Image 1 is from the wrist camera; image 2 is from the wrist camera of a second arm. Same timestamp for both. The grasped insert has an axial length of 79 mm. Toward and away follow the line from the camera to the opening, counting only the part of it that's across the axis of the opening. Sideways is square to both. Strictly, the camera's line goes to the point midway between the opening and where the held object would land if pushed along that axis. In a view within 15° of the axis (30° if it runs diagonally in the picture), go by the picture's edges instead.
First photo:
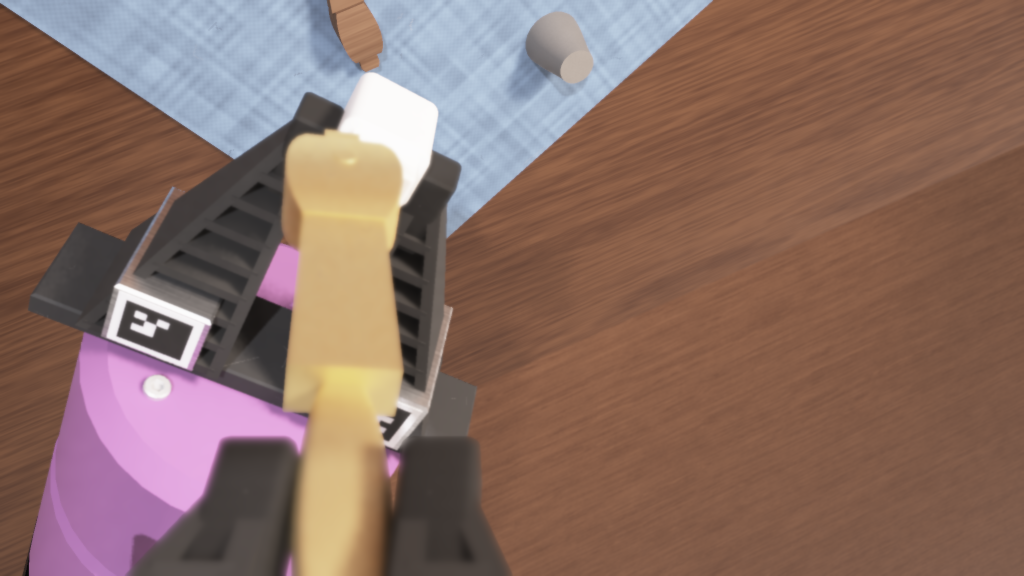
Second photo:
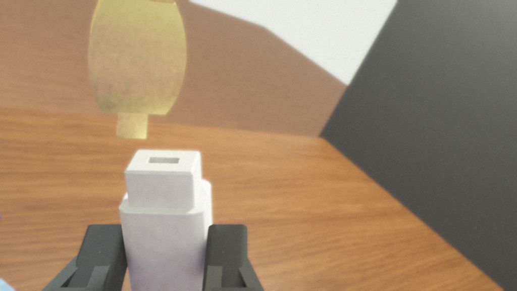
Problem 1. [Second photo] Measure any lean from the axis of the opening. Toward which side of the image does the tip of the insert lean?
Left

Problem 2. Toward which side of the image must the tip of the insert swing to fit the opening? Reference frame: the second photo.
Right

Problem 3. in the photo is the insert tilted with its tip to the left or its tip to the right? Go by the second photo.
left

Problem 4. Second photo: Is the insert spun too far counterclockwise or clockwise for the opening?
Counterclockwise

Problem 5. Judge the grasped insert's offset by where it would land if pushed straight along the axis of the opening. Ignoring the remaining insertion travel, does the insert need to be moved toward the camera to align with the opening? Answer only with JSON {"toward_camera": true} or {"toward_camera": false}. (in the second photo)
{"toward_camera": true}

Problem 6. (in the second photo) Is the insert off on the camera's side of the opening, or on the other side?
the other side

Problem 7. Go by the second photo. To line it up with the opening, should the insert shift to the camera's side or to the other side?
the camera's side

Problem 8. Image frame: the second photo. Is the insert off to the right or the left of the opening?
It's off to the left.

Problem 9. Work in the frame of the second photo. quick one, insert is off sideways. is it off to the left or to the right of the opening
to the left

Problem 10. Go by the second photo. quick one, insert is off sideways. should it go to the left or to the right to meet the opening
to the right

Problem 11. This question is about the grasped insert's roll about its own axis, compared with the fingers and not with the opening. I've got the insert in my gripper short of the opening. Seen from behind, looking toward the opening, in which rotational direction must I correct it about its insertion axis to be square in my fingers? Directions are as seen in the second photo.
Counter-clockwise
